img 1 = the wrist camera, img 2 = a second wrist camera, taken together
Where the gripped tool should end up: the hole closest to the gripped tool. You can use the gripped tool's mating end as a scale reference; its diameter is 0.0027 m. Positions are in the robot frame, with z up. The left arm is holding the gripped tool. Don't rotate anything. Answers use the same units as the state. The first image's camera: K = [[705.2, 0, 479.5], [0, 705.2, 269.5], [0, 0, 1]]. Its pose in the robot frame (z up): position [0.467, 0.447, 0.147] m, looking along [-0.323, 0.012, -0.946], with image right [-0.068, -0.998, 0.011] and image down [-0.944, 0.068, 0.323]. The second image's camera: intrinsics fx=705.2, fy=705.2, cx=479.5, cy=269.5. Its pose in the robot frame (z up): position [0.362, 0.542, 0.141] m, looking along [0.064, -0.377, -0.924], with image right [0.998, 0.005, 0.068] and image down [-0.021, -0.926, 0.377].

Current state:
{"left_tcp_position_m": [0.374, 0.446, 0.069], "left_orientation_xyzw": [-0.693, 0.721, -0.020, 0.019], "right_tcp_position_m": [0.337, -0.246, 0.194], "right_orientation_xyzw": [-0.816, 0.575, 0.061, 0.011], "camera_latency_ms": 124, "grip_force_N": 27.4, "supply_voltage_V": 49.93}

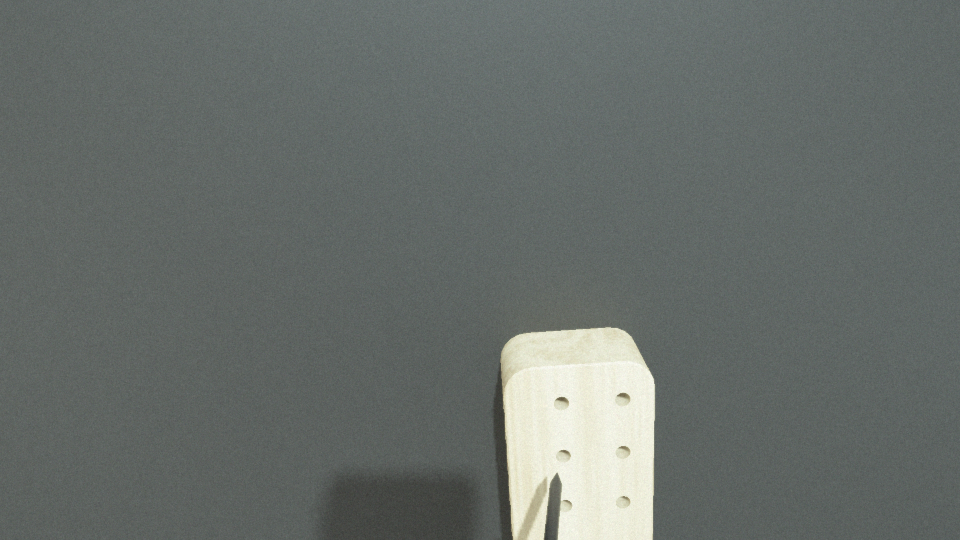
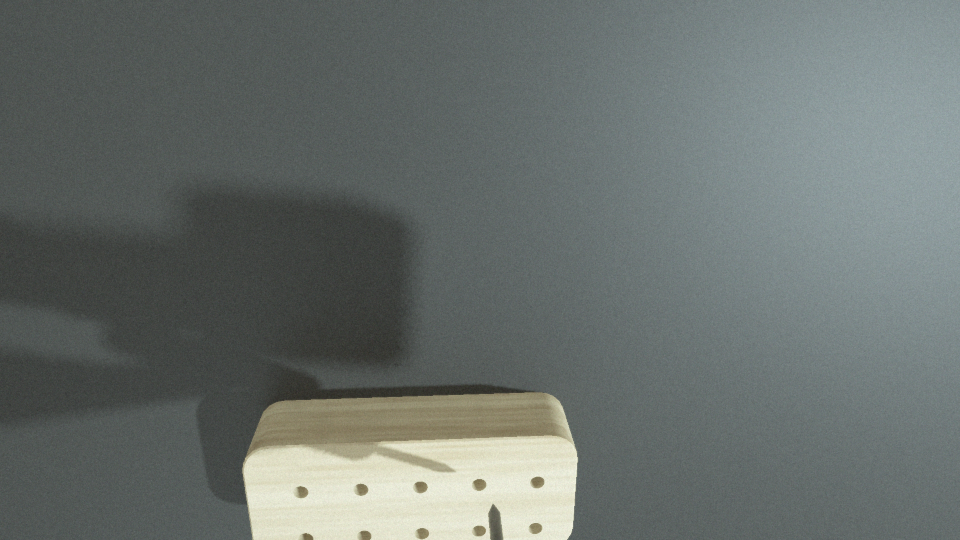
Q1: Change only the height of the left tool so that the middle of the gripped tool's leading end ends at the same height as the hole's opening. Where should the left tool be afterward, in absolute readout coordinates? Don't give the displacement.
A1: [0.374, 0.446, 0.059]
